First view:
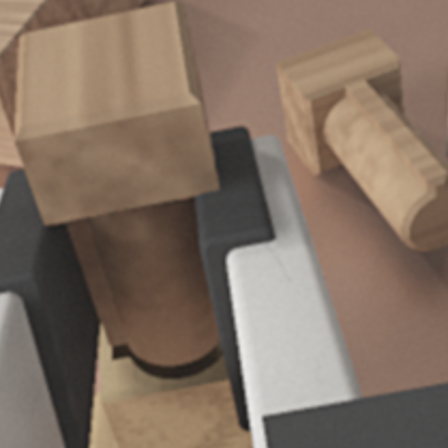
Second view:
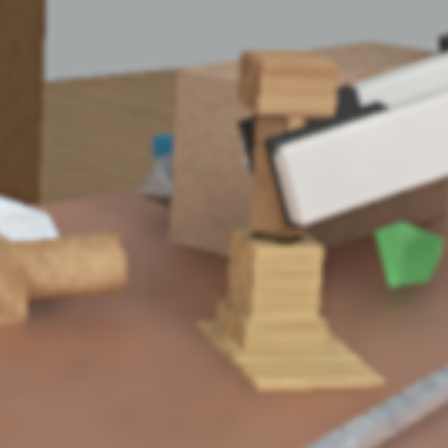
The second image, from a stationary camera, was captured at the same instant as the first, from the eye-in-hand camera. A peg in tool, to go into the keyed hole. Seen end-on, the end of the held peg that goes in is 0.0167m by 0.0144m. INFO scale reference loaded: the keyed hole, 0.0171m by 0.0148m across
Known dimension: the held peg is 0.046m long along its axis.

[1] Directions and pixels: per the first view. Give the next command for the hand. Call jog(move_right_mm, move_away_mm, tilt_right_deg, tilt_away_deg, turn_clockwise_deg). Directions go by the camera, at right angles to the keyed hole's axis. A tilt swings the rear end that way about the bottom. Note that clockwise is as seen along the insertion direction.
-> jog(-0.1, 0.1, 0, 0, 0)
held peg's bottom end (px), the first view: x=177, y=328
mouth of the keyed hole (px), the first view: x=178, y=336
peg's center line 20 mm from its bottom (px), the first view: x=148, y=225
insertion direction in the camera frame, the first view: [0.20, 0.75, 0.63]
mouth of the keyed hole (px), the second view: x=276, y=237
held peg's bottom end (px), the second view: x=277, y=229
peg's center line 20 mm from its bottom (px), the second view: x=282, y=154
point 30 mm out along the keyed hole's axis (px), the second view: x=284, y=124
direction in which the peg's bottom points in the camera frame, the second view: [-0.06, 0.97, 0.24]
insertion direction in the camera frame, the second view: [-0.06, 0.97, 0.24]
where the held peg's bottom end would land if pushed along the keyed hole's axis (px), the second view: x=276, y=236
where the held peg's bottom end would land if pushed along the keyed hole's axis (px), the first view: x=179, y=336
